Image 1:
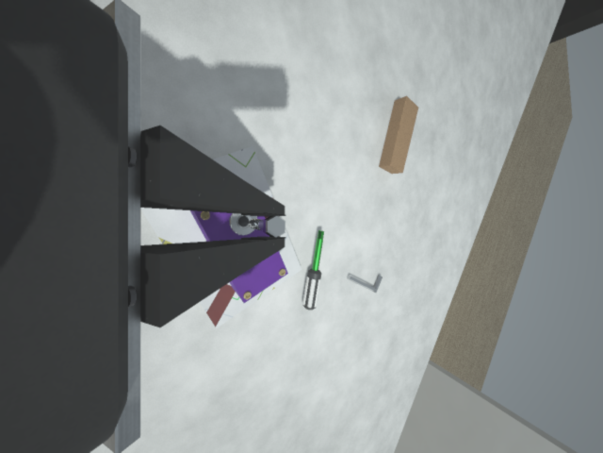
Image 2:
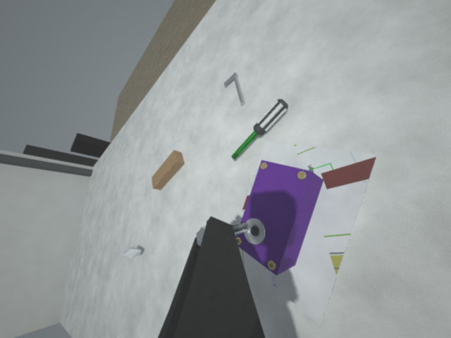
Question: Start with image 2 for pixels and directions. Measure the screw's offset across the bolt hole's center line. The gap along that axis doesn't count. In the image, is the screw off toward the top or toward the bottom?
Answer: Top

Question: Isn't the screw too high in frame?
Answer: Yes

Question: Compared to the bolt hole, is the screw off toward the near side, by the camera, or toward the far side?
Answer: Toward the far side, 1.7 mm.

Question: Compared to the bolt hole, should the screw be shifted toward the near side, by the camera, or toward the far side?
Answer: Toward the near side, 1.7 mm.

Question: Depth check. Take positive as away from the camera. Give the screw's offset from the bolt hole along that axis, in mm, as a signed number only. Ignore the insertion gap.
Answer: +1.7

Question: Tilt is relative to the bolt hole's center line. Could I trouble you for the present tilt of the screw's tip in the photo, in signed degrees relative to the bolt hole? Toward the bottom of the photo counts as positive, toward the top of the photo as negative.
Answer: -6°
